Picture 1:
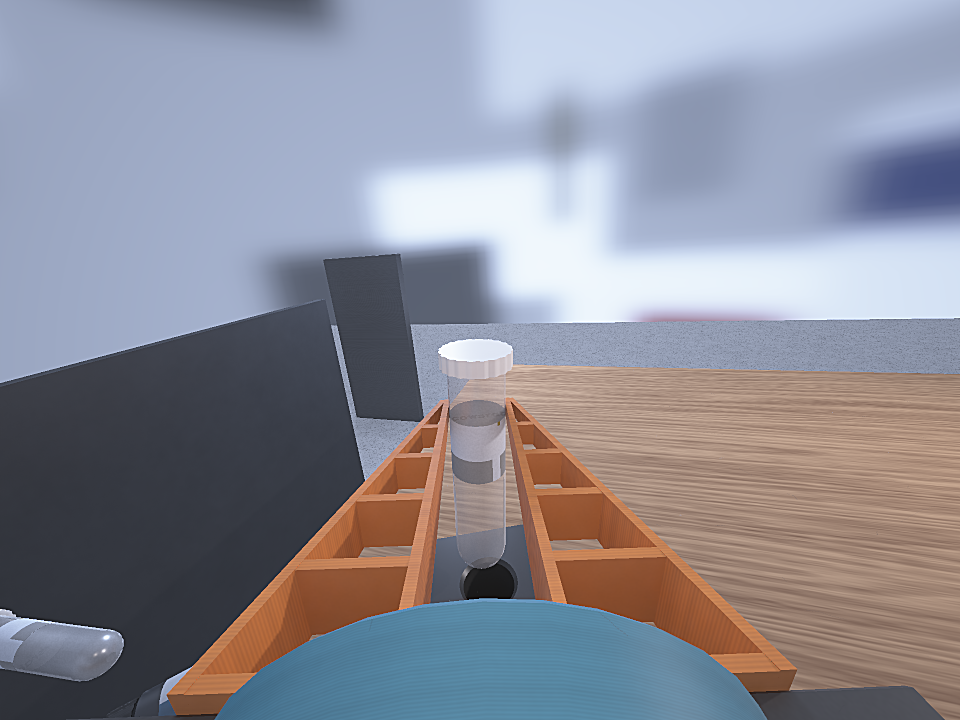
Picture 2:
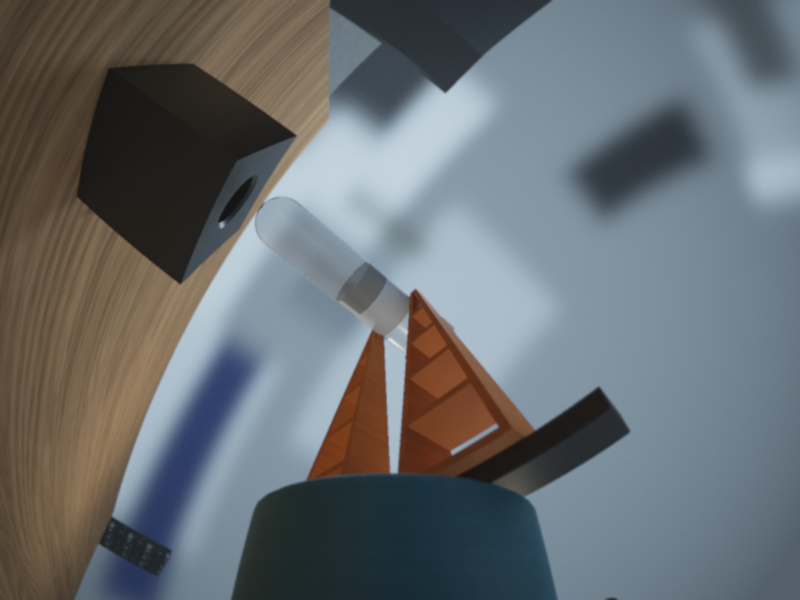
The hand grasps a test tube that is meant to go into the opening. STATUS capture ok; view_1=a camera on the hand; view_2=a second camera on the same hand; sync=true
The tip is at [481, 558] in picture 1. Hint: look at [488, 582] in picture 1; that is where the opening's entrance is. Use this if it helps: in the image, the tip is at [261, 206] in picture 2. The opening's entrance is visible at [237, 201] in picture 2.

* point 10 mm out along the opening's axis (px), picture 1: [487, 567]
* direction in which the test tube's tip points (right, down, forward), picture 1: [0.02, 0.95, 0.32]
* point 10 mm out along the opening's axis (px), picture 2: [254, 214]
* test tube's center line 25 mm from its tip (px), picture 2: [301, 239]
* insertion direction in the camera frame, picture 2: [-0.76, -0.56, -0.32]
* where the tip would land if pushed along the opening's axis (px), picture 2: [245, 194]
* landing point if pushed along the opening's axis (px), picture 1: [483, 573]

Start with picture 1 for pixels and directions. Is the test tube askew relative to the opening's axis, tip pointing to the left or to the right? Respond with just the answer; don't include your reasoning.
left

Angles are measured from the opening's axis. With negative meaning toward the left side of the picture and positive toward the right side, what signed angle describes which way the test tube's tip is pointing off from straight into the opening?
-3.1°

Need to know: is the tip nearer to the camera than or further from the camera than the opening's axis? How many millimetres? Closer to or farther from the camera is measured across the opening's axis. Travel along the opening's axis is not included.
5 mm further

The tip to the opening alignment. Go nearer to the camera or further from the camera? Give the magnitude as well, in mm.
5 mm nearer

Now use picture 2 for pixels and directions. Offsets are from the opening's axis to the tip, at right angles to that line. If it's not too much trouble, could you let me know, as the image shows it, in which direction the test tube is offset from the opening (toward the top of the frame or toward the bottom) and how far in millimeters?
Toward the top of the frame, 5 mm

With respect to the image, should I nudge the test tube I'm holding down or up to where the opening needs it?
down
